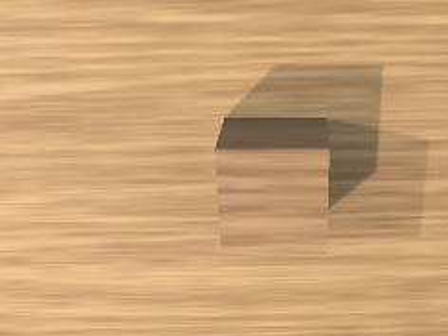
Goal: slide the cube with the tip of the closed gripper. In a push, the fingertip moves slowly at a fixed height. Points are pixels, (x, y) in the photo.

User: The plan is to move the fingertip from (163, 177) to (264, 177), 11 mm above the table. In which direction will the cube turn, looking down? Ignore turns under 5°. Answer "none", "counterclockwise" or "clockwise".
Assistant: none
